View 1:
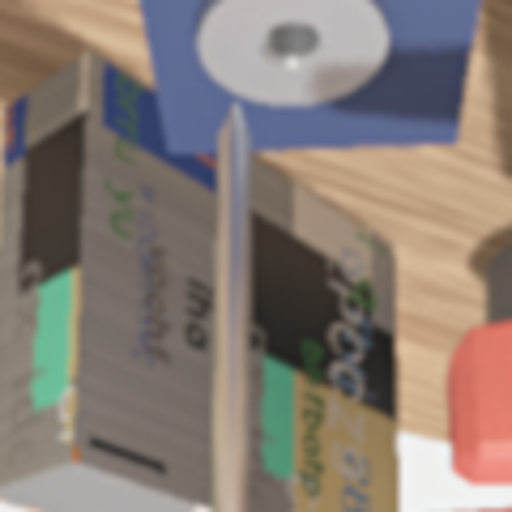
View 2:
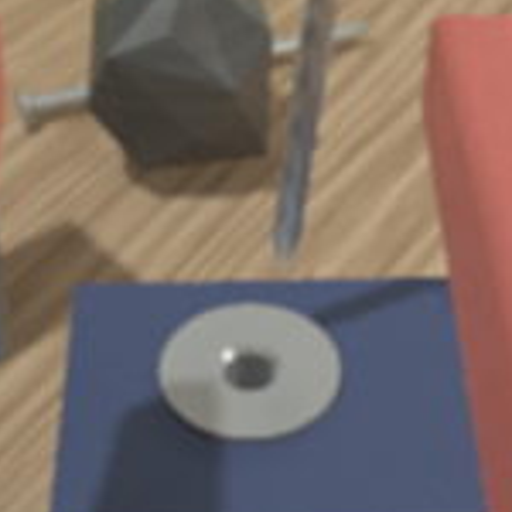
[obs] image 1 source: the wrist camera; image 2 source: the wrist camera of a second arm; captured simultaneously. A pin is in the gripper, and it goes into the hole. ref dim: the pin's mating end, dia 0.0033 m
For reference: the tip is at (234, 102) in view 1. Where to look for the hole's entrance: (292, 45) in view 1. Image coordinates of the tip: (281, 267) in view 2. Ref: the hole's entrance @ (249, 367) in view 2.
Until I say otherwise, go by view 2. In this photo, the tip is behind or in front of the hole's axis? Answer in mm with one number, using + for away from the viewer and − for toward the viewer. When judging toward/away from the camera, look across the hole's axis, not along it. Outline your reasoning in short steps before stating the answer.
View 2: tip at (281, 267), hole at (249, 367)
View 1: tip at (234, 102), hole at (292, 45)
Let g be the gap along the axis, d the offset away from view 2's camera, and s the offset to the right in view 2
s ≈ 3.6 mm
In view 2 it looks 10.8 mm out along the axis: 0.69 g + 0.72 d - 0.01 s = 10.8
In view 1 it looks -5.9 mm across the axis (right is positive): -1.0 d = -5.9
Solving: g = 9.5 mm, d = 5.9 mm
Answer: 5.9

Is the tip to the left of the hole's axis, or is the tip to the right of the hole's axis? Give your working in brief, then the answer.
Tip at (281, 267), hole at (249, 367)
Gap along the axis ≈ 9.5 mm
Pushed straight in, it lands at (281, 329)
Its miss has a component of 31.9 px to the right
Scale that way ≈ 8.85 px/mm
Offset = 31.9 / 8.85 = 3.6 mm
Answer: Right

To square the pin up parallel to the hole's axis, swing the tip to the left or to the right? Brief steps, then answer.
Tip at (281, 267)
30 mm back along its center line: (315, 43)
If it were straight, that would be at (282, 41)
The difference has a component of 33.3 px to the right
At about 10.15 px/mm, that's 33.3 / 10.15 = 3.3 mm
Its back end leans asin(3.3 / 30) = 6° that way, so its tip points to the left
Answer: Right
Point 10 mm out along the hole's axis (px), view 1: (292, 128)
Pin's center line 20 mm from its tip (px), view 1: (232, 268)
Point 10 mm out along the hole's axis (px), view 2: (248, 301)
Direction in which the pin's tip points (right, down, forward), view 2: [-0.09, 0.81, 0.58]
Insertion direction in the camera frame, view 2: [0.02, 0.82, 0.57]
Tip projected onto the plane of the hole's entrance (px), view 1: (235, 23)

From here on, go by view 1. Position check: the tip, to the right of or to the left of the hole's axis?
Left

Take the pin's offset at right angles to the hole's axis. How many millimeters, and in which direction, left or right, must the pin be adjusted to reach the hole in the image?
6.0 mm, right
